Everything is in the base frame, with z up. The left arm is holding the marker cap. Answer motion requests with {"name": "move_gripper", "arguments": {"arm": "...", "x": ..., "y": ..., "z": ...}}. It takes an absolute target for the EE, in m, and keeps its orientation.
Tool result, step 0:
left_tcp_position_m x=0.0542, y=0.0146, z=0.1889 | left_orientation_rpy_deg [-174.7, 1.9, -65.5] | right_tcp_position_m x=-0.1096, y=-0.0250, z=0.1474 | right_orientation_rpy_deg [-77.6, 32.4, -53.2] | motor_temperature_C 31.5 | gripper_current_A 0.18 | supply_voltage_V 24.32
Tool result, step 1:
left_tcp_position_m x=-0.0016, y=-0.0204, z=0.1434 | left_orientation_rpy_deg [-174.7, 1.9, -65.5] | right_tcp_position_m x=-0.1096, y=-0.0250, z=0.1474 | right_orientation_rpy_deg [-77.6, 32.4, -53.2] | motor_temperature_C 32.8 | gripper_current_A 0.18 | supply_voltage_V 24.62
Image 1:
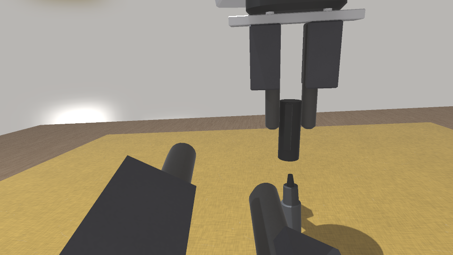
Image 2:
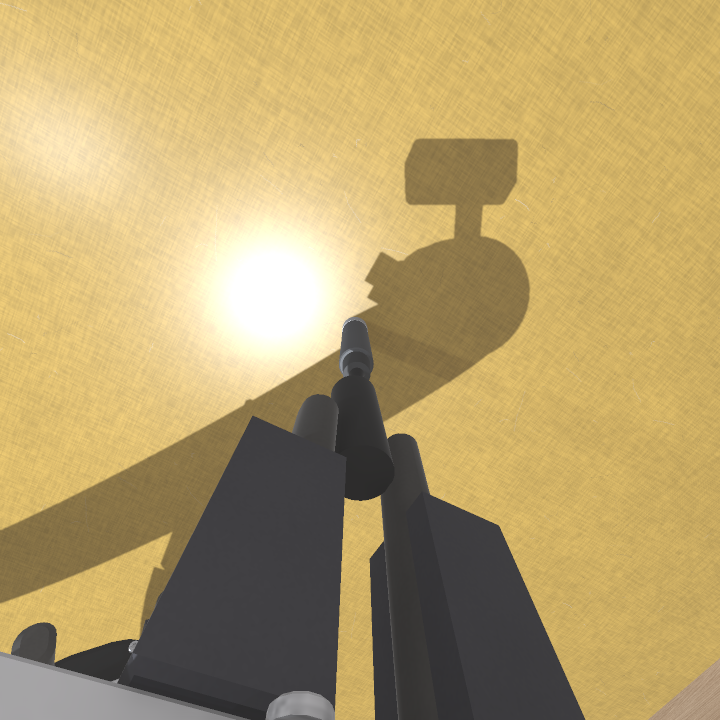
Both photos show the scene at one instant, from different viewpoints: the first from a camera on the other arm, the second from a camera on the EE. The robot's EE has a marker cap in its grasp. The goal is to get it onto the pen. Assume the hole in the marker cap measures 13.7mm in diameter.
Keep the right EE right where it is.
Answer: {"name": "move_gripper", "arguments": {"arm": "right", "x": -0.1096, "y": -0.0250, "z": 0.1474}}
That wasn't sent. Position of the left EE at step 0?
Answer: x=0.0542, y=0.0146, z=0.1889
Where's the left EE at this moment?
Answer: x=-0.0016, y=-0.0204, z=0.1434
